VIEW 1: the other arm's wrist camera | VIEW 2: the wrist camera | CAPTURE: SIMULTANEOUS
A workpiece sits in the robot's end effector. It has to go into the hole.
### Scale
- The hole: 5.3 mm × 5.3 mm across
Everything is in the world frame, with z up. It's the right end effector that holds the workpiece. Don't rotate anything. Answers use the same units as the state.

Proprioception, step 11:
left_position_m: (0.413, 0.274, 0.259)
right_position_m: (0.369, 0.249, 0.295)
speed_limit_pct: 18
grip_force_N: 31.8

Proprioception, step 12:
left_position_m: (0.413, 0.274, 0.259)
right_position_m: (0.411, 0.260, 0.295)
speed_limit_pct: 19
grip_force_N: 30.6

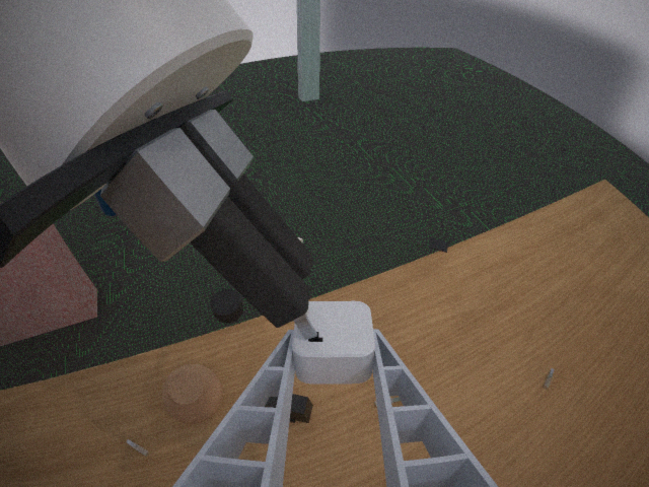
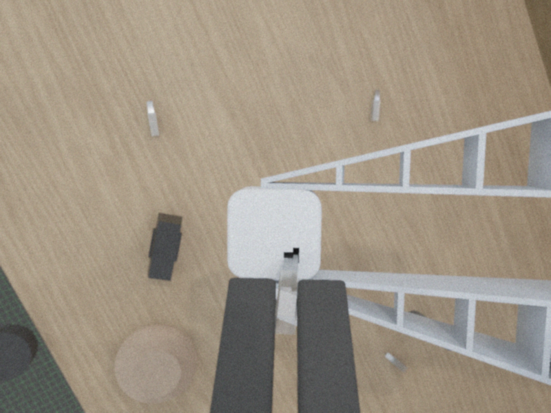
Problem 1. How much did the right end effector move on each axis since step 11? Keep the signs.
(0.042, 0.011, 0.000)

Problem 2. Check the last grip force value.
30.6 N

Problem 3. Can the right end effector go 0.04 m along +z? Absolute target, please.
(0.411, 0.260, 0.335)
